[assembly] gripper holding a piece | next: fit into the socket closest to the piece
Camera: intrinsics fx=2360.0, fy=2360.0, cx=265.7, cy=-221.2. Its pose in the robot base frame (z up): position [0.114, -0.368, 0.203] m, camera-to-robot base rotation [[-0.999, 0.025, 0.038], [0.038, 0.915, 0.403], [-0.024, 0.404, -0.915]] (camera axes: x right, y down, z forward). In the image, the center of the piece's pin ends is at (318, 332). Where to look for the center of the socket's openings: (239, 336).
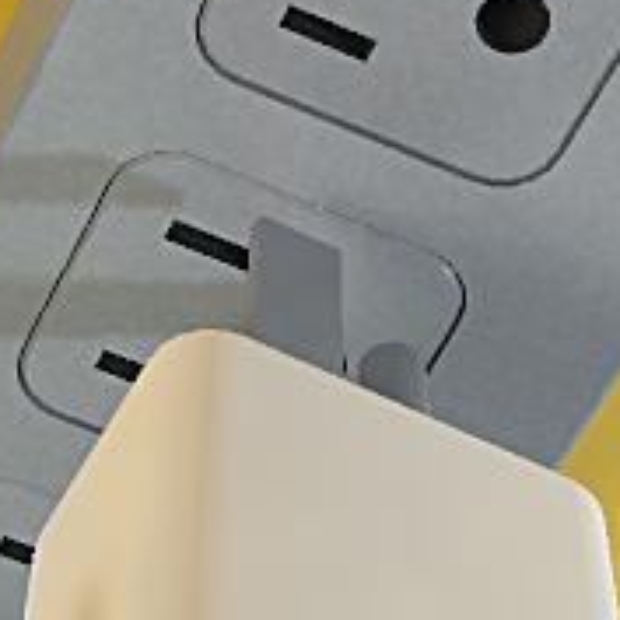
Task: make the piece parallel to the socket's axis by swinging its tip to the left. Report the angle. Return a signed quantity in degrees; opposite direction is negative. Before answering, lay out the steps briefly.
Tip at (318, 332)
20 mm back along its center line: (317, 534)
If it were straight, that would be at (317, 530)
The difference has a component of 0.3 px to the right
At about 16.07 px/mm, that's 0.3 / 16.07 = 0.0 mm
Its tail end leans asin(0.0 / 20) = 0° that way
Answer: 0

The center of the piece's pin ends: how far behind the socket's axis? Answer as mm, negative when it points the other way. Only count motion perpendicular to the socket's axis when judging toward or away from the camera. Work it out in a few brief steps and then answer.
Tip at (318, 332), socket at (239, 336)
Gap along the axis ≈ 6.0 mm
Pushed straight in, it lands at (318, 280)
Its miss has a component of 58.3 px toward the viewer
Scale that way ≈ 11.32 px/mm
Offset = 58.3 / 11.32 = 5.2 mm
Answer: -5.2

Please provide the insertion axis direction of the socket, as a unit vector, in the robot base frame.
[0.00, 0.00, -1.00]

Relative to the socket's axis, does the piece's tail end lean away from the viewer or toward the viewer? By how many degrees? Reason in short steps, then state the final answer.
Tip at (318, 332)
20 mm back along its center line: (317, 534)
If it were straight, that would be at (317, 530)
The difference has a component of 3.3 px away from the viewer
At about 12.62 px/mm, that's 3.3 / 12.62 = 0.3 mm
Its tail end leans asin(0.3 / 20) = 1° that way, so its tip points toward the viewer
Answer: away, 1 deg

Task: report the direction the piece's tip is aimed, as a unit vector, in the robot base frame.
[0.00, -0.01, -1.00]

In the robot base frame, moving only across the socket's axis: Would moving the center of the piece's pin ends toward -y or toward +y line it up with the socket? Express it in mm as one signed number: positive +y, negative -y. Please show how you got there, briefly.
Move to the right ≈ -5.7 mm, along [-1.00, 0.06, 0.00]
Move away from the viewer ≈ 5.2 mm, along [0.06, 1.00, 0.00]
y: -5.7 × 0.06 + 5.2 × 1.0 = 4.9 mm
Answer: 4.9

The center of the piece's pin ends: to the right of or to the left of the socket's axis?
right

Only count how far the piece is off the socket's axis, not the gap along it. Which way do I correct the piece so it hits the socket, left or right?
left

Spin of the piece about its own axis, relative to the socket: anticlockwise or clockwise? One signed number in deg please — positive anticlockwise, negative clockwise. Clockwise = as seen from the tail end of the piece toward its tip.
-3

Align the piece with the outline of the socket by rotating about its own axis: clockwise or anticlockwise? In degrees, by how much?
anticlockwise, 3 deg
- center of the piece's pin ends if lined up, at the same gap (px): (236, 389)
